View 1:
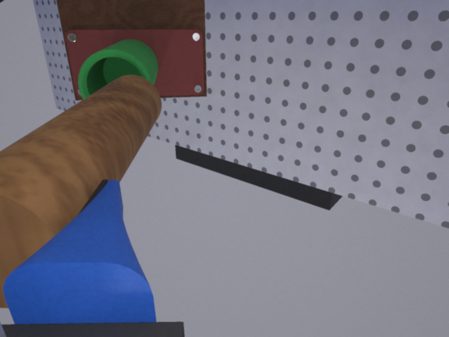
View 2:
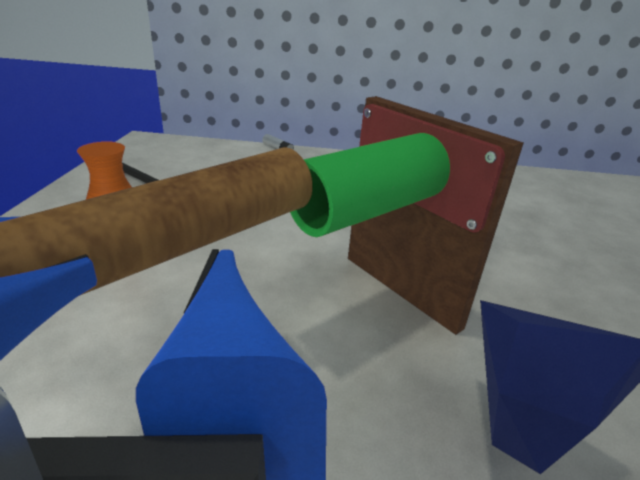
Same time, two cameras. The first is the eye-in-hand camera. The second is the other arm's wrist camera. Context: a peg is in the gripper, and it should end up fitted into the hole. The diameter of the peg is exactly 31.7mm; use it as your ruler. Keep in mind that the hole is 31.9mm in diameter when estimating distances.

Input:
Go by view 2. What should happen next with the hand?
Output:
Tilt the peg's rear end 3 deg up in the image and 6 deg farther from the camera, pivoting on its tip. Move the peg 12 mm down in the image and 4 mm closer to the camera. Then guide it straight in.
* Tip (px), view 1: (133, 103)
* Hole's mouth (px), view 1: (115, 86)
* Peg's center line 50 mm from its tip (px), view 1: (107, 130)
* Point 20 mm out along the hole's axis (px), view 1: (109, 94)
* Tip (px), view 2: (290, 178)
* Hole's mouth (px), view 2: (306, 199)
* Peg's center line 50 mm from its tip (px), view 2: (205, 206)
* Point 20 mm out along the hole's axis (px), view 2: (273, 209)
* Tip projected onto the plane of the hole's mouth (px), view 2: (296, 177)
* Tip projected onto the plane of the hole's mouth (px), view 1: (134, 101)
